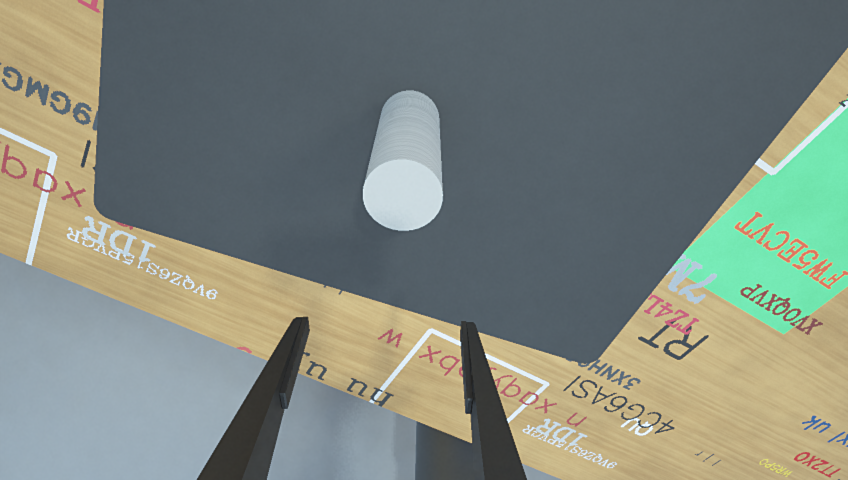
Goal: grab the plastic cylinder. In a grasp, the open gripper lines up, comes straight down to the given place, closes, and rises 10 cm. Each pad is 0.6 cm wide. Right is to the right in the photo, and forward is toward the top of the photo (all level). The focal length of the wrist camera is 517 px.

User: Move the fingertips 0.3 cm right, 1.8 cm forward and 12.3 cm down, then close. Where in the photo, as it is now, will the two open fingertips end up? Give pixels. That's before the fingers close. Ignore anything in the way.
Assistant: [359, 127] and [455, 130]

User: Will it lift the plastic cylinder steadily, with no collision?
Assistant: Yes.

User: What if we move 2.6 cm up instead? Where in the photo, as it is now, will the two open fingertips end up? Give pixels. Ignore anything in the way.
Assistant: [290, 387] and [465, 392]

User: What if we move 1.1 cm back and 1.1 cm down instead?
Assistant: [319, 324] and [457, 328]

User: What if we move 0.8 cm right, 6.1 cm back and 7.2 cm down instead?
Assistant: [369, 317] and [464, 320]

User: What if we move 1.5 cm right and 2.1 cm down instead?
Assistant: [365, 281] and [501, 286]
